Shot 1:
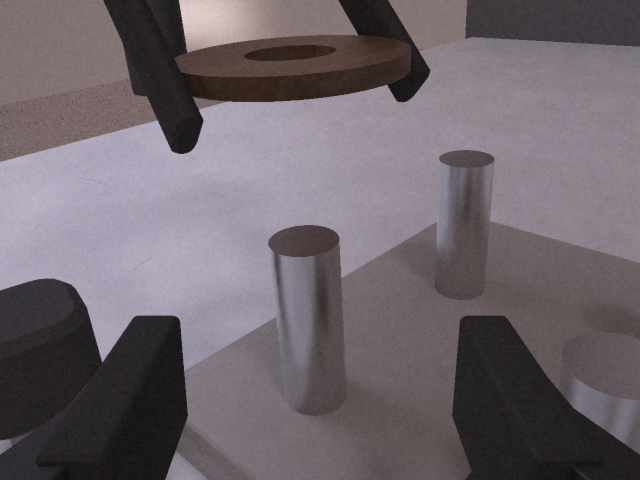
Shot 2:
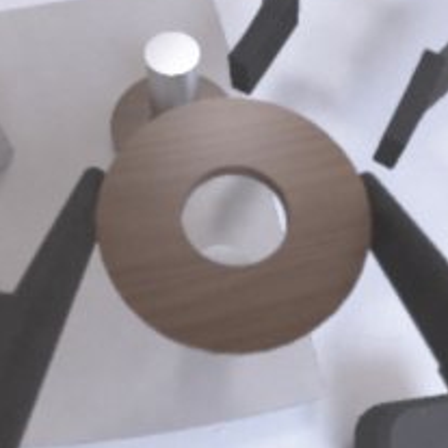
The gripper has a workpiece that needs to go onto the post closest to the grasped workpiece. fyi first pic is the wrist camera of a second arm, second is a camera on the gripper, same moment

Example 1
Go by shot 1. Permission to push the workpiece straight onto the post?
Yes. It's lined up and straight, so push it straight on.
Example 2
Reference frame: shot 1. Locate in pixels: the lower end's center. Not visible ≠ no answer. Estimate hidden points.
(291, 73)
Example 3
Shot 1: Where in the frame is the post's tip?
(303, 240)
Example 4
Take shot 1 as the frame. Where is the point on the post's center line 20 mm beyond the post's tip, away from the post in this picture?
(297, 164)
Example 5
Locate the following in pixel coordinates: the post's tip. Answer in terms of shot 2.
(221, 277)
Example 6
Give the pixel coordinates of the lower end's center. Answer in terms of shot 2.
(234, 222)
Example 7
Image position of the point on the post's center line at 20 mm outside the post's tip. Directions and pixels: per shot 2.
(226, 255)
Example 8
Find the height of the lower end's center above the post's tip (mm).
41
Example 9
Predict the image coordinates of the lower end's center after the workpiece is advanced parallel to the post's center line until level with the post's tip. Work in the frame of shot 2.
(221, 275)
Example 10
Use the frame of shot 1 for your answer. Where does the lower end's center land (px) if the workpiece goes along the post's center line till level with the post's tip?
(304, 240)
